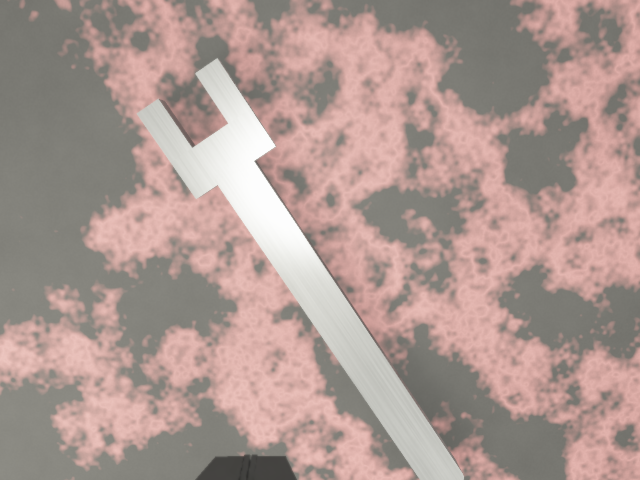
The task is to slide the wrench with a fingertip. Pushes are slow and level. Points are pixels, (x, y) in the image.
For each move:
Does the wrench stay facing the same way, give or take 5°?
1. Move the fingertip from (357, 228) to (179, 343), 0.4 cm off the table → No.
